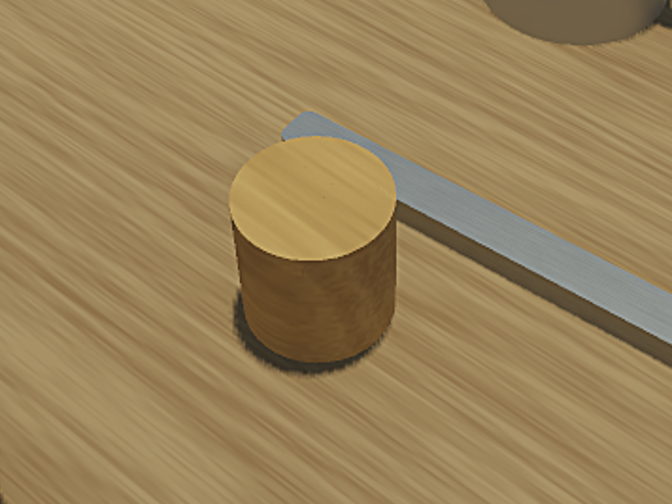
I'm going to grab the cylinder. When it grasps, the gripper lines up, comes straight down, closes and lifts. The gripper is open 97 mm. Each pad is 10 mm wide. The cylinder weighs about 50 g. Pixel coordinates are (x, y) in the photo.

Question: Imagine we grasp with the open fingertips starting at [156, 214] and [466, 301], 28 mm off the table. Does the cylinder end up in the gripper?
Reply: Yes.
